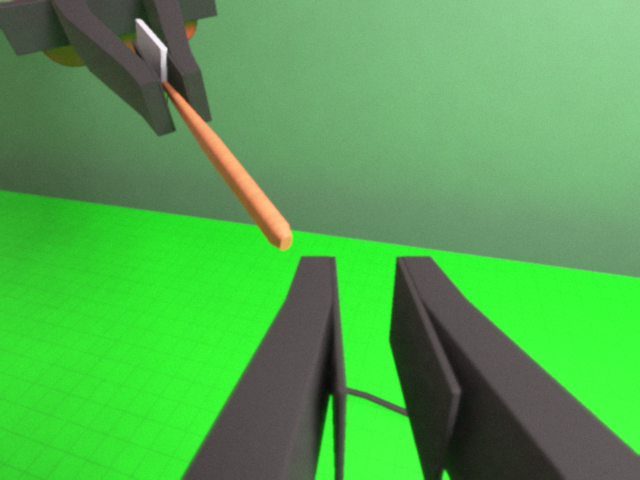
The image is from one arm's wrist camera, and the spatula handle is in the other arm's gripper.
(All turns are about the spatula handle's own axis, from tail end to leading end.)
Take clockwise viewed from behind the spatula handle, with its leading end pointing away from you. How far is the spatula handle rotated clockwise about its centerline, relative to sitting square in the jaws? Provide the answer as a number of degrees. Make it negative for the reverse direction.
-16
